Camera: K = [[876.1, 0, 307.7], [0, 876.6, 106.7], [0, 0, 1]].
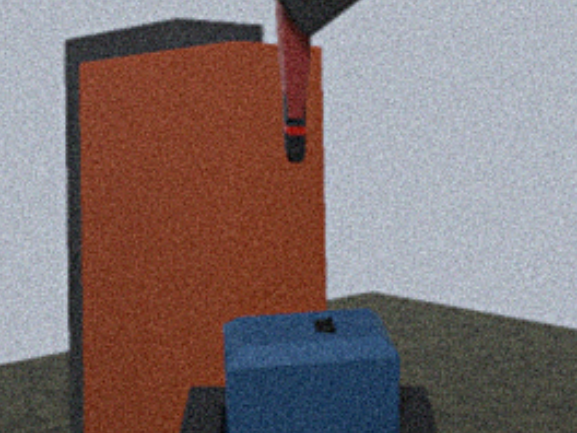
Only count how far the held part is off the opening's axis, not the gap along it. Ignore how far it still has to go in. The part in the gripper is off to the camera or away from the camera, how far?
To the camera, 8.6 mm.
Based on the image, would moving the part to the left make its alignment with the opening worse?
Yes
